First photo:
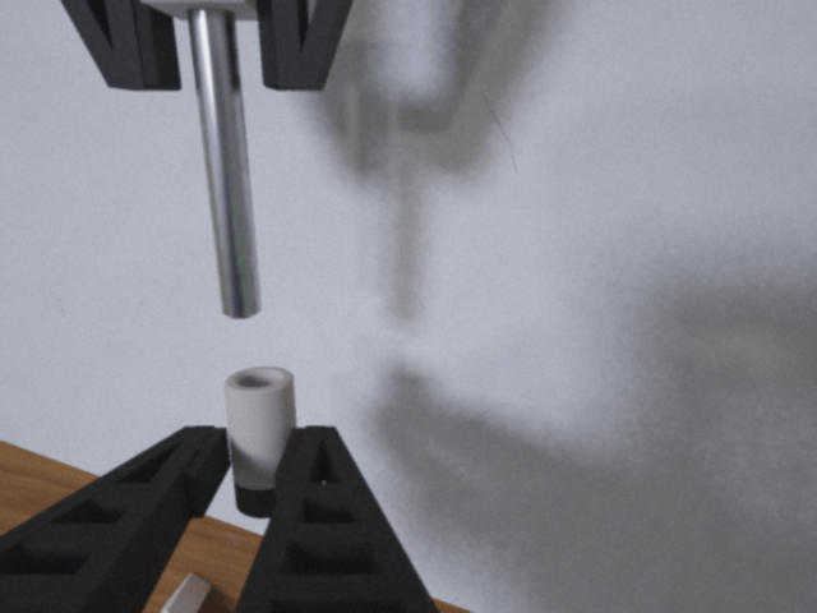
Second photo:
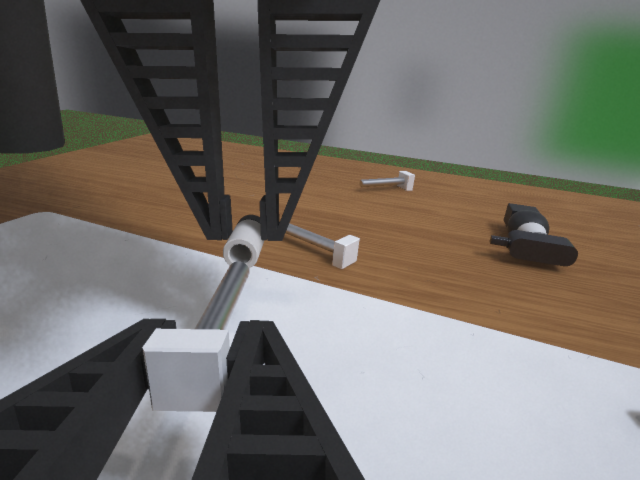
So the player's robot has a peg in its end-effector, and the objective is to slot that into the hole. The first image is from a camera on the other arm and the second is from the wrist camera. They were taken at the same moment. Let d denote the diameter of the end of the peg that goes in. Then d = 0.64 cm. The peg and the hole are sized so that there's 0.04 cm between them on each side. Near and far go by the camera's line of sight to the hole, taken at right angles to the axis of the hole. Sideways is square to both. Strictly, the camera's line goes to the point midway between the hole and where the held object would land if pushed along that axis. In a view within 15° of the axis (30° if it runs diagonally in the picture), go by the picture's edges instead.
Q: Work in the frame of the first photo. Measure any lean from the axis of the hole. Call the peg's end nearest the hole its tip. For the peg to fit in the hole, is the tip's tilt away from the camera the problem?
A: Yes
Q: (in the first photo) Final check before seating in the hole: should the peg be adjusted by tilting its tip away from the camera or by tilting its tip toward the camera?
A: It should be adjusted by tilting its tip 2.8° toward the camera.
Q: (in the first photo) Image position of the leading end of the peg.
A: (242, 314)
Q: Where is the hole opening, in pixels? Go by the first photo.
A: (259, 377)
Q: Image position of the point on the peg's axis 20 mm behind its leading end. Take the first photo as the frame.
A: (229, 190)
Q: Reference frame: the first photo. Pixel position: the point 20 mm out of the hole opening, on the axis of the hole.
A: (250, 261)
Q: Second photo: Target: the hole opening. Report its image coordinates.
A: (240, 254)
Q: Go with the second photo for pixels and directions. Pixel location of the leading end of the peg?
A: (239, 270)
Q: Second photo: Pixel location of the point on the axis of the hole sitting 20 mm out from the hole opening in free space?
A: (226, 284)
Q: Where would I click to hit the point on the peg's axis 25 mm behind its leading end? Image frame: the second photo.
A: (219, 311)
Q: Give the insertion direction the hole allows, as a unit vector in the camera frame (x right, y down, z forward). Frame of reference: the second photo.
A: [0.02, -0.38, 0.92]
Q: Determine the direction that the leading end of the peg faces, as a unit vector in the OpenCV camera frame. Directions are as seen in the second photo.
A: [0.01, -0.33, 0.94]
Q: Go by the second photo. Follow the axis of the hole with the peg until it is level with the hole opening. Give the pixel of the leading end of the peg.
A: (246, 254)
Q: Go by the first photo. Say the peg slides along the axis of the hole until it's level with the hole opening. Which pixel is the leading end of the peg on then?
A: (248, 377)
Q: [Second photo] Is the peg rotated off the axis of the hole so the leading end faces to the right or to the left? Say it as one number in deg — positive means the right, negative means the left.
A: +1.2
